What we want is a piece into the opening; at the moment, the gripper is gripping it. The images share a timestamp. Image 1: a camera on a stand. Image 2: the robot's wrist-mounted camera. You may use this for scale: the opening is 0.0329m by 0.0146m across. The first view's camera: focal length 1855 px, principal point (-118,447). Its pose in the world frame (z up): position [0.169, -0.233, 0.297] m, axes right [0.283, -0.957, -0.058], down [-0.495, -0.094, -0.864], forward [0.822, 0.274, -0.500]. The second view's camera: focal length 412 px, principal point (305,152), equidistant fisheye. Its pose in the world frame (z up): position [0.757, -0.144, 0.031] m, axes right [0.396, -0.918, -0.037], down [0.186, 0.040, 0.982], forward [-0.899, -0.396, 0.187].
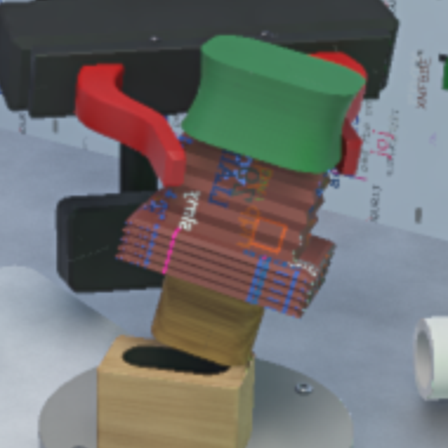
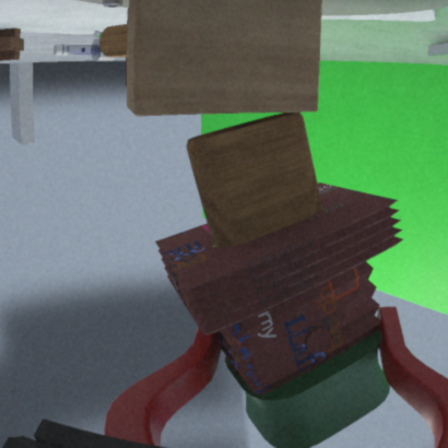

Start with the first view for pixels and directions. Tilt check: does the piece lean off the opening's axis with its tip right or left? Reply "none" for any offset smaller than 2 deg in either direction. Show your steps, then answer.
Tip at (198,347)
50 mm back along its center line: (245,190)
If it were straight, that would be at (203,189)
The difference has a component of 42.5 px right
At about 3.6 px/mm, that's 42.5 / 3.6 = 11.8 mm
Its rear end leans asin(11.8 / 50) = 14° that way, so its tip points left
So: left
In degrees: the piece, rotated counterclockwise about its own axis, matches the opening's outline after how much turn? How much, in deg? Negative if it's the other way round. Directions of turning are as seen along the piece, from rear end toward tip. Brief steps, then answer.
Across its tip, its midline runs from (153,331) to (244,363)
Matched to the opening, that would run from (152,332) to (245,363)
So it's rolled about 2° clockwise
So: +2
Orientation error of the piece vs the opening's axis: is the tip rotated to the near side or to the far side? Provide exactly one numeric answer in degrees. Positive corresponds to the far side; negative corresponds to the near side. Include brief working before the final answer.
If it were straight, the piece would be seen about 63° from end-on
It's seen about 67° from end-on
Its rear end leans 67 - 63 = 4° to the far side, so its tip points to the near side
So: -4
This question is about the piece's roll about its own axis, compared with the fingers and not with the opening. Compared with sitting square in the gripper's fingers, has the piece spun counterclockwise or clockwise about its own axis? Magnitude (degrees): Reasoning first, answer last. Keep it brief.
Across its tip, its midline runs from (153,331) to (244,363)
Square in the fingers, that would run from (153,342) to (243,352)
So it's rolled about 32° clockwise
So: 32 deg clockwise
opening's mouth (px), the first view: (176,360)
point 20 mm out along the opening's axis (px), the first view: (177,299)
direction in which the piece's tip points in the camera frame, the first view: [-0.19, 0.86, 0.47]
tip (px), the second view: (245,124)
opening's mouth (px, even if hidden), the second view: (218,108)
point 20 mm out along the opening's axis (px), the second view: (218,189)
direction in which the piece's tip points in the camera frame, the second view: [-0.21, -0.96, -0.19]
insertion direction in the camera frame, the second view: [0.04, -0.98, -0.19]
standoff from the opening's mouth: 3.7 mm
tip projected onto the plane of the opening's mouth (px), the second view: (245,109)
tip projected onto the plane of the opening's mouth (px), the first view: (198,358)
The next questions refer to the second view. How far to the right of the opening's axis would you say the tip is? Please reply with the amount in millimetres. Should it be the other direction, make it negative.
+6.5
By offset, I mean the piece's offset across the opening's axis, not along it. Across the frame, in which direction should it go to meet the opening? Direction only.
left
